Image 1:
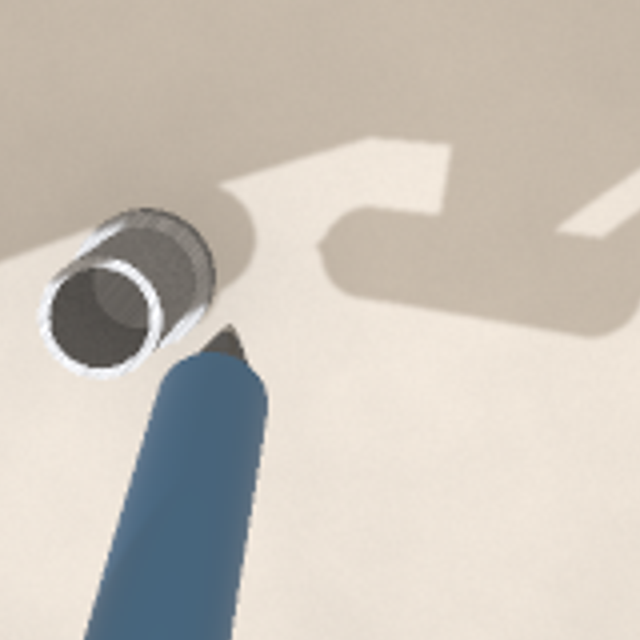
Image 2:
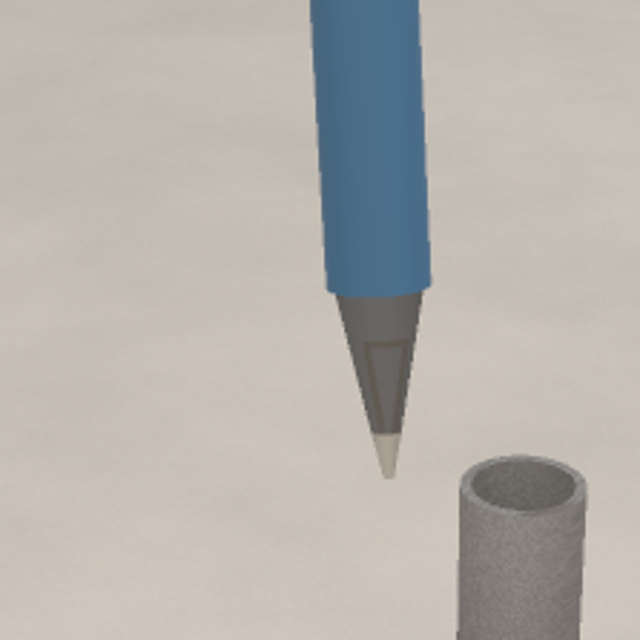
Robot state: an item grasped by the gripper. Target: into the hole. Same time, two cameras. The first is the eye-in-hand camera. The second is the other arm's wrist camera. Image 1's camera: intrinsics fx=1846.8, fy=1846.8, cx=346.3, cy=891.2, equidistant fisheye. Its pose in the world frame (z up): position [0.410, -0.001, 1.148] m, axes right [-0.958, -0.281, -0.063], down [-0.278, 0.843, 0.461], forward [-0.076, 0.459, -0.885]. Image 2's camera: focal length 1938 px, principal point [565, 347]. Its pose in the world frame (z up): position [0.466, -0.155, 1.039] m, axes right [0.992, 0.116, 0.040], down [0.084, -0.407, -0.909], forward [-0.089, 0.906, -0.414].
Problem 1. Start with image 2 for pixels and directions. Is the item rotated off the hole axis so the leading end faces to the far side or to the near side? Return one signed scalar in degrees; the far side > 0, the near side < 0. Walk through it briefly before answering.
If it were straight, the item would be seen about 62° from end-on
It's seen about 72° from end-on
Its back end leans 72 - 62 = 10° to the far side, so its leading end points to the near side
Final answer: -10
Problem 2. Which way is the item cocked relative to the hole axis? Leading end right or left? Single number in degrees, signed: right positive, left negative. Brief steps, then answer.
Leading end at [388, 477]
50 mm back along its center line: [367, 54]
If it were straight, that would be at [389, 70]
The difference has a component of 26.3 px left
At about 9.1 px/mm, that's 26.3 / 9.1 = 2.9 mm
Its back end leans asin(2.9 / 50) = 3° that way, so its leading end points right
Final answer: +3
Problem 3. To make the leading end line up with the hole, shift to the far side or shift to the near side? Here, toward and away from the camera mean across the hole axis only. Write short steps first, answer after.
Image 2: leading end at [388, 477], hole at [523, 484]
Image 1: leading end at [230, 328], hole at [99, 318]
Let g be the gap along the axis, d the offset away from image 2's camera, and s the offset to the right in image 2
s ≈ -16.1 mm
In image 2 it looks 0.3 mm out along the axis: 0.88 g + 0.48 d + 0.02 s = 0.3
In image 1 it looks 11.4 mm across the axis (down is positive): 0.67 d - 0.74 s = 11.4
Solving: g = 1.1 mm, d = -0.8 mm
Final answer: far side
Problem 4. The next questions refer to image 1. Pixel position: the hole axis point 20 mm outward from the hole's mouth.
[65, 349]
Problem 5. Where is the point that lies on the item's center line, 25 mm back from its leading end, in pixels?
[211, 410]
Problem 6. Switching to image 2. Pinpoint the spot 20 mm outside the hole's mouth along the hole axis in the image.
[529, 332]
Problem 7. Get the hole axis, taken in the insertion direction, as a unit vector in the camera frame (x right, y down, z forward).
[-0.04, 0.91, 0.41]
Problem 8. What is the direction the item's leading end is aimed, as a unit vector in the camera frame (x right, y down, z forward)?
[0.03, 0.97, 0.25]
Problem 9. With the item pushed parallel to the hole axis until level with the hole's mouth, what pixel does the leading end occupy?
[388, 486]
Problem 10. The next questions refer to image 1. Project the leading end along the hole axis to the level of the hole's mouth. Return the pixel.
[231, 327]
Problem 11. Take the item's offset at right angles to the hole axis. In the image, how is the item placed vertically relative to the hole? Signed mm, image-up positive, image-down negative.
-1.2 mm
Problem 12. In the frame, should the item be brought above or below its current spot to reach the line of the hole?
Above
